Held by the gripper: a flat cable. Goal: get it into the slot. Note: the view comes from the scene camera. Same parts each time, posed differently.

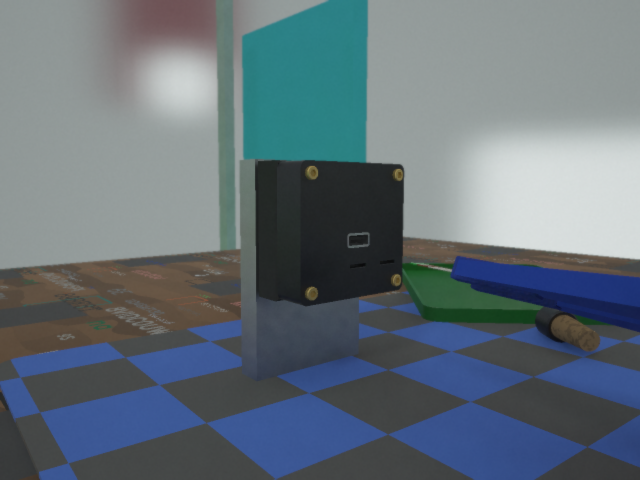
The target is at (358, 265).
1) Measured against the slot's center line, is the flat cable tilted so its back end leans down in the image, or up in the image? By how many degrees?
Down, 3 degrees

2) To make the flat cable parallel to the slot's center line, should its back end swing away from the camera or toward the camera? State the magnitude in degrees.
Toward, 1 degree

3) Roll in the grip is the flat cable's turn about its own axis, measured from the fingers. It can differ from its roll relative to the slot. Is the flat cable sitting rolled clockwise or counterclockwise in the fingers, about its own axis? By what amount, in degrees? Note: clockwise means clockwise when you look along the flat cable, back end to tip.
Counterclockwise, 14 degrees

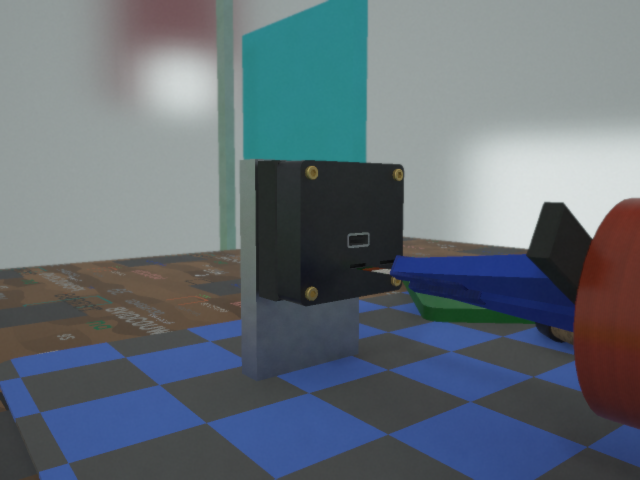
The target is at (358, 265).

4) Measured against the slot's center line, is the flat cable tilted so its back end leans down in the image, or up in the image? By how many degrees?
Up, 1 degree

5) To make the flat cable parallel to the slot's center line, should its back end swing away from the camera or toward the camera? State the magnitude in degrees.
0 degrees

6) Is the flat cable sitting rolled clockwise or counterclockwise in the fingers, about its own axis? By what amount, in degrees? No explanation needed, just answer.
Counterclockwise, 30 degrees

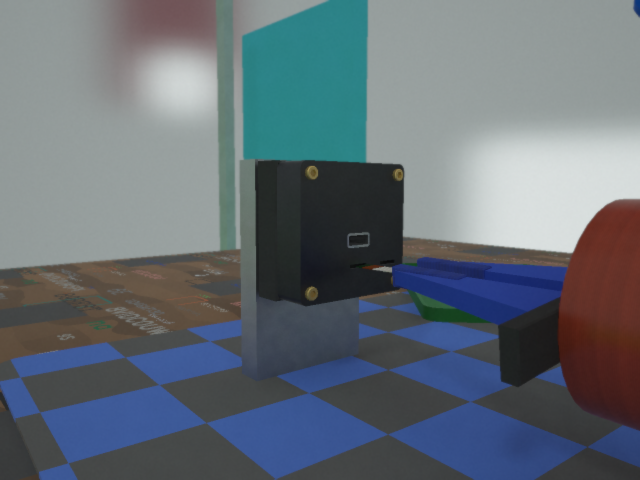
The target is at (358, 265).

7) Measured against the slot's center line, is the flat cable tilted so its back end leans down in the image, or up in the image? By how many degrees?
Up, 1 degree

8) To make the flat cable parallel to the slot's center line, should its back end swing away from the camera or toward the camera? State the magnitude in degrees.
Toward, 5 degrees

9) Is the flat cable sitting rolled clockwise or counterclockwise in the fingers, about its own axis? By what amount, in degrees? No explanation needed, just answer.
Clockwise, 7 degrees

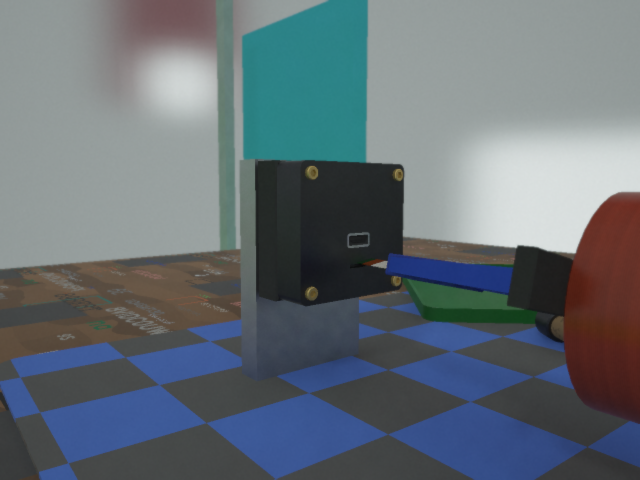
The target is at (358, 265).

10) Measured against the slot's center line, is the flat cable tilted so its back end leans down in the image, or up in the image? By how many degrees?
Down, 1 degree

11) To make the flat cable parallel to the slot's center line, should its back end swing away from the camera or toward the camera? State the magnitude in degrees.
Away, 4 degrees

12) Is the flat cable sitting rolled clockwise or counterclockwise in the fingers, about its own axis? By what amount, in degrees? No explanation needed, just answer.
Counterclockwise, 23 degrees

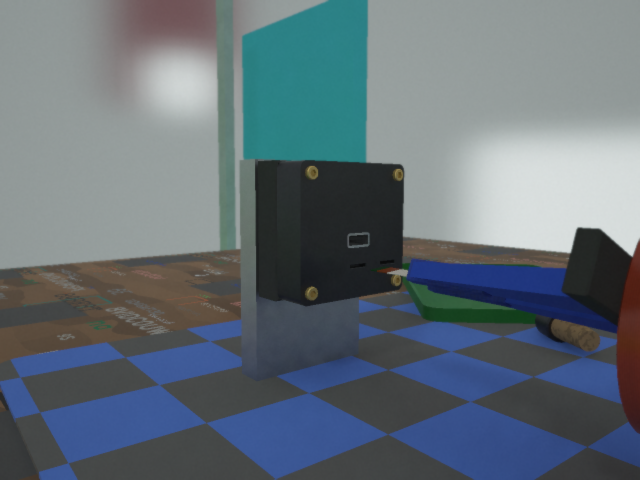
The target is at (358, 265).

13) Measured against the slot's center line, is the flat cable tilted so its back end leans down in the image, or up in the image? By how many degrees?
0 degrees

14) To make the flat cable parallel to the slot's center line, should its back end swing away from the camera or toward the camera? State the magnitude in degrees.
0 degrees

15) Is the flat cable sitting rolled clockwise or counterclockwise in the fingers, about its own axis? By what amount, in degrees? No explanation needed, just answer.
Counterclockwise, 26 degrees

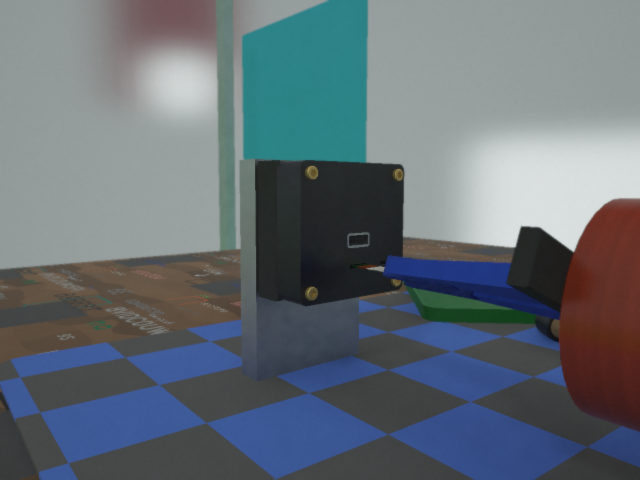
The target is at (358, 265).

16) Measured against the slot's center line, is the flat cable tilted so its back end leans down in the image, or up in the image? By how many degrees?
0 degrees

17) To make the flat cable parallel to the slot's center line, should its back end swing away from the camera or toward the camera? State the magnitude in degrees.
0 degrees

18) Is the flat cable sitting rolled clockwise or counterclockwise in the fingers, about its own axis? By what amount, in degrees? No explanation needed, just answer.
Counterclockwise, 22 degrees

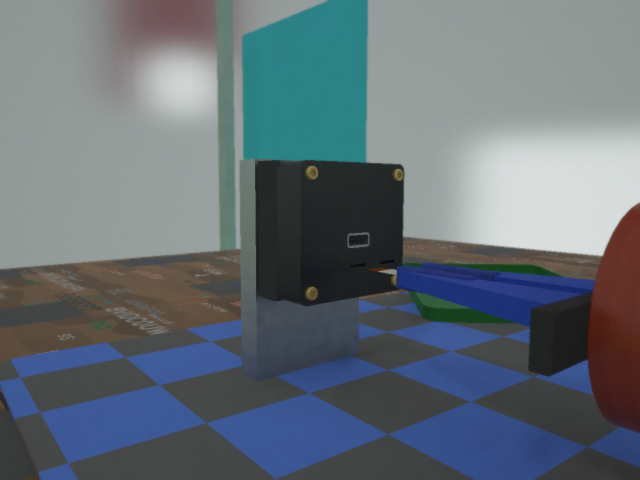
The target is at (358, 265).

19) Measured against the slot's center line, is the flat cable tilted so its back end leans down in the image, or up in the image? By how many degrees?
0 degrees

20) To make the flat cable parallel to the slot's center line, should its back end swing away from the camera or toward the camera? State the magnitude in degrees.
0 degrees

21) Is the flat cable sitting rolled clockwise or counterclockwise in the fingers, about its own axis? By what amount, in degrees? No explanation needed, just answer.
0 degrees
